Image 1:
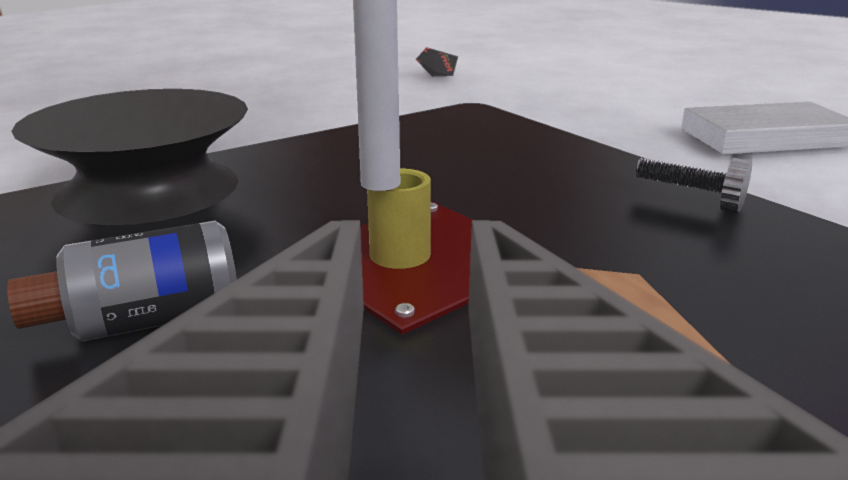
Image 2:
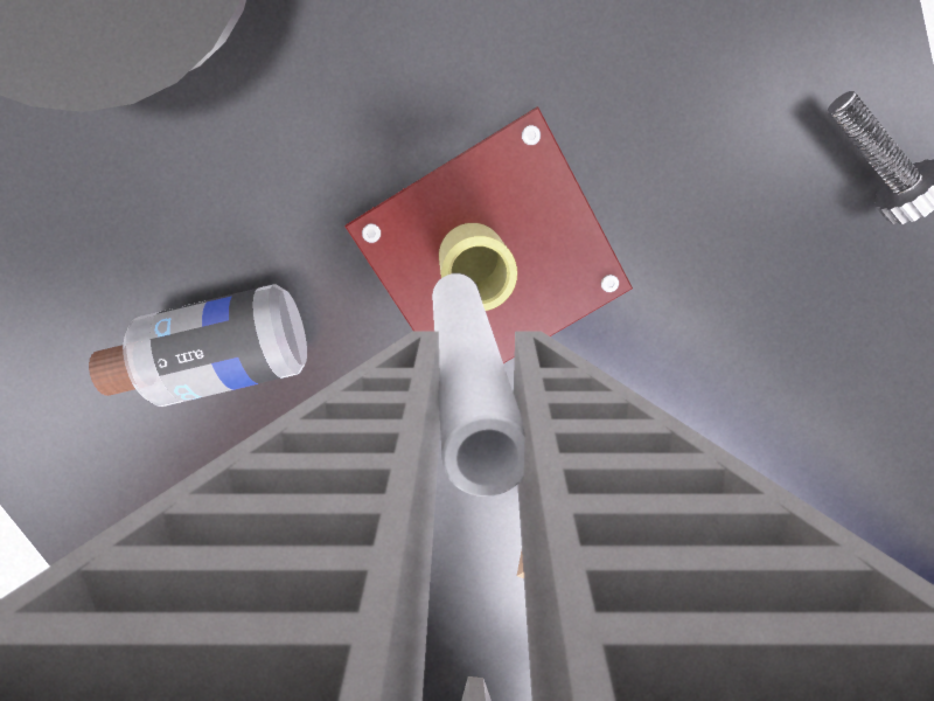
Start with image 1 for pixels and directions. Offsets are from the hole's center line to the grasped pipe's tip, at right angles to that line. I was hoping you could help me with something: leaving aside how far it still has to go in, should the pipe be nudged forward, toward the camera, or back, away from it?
back
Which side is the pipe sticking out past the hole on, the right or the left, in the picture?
left
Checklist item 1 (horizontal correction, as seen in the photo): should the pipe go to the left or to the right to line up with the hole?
Right
